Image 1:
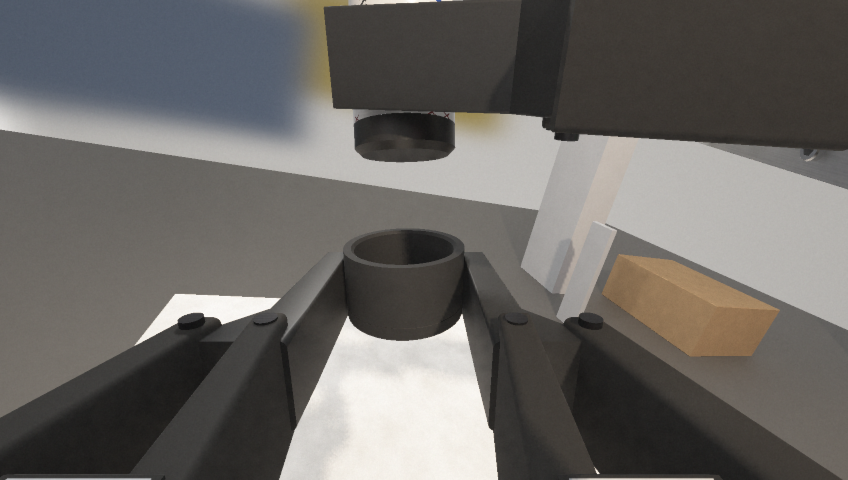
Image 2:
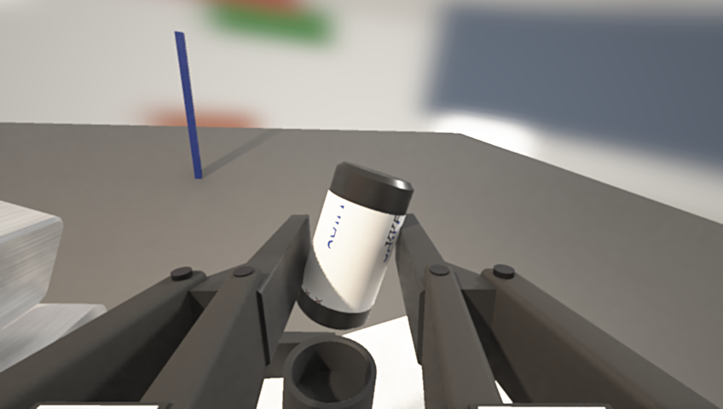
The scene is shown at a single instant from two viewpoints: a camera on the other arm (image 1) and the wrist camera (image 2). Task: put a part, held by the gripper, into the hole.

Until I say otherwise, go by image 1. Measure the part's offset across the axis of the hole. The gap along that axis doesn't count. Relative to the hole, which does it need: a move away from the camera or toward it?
away
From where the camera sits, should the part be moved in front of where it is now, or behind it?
behind
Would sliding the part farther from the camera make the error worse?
No
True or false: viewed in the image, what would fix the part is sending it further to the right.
False
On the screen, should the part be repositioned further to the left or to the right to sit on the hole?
It should be repositioned further to the left.
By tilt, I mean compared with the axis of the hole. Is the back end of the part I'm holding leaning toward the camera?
No.
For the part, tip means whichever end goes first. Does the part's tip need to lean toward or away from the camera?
It needs to lean away from the camera.
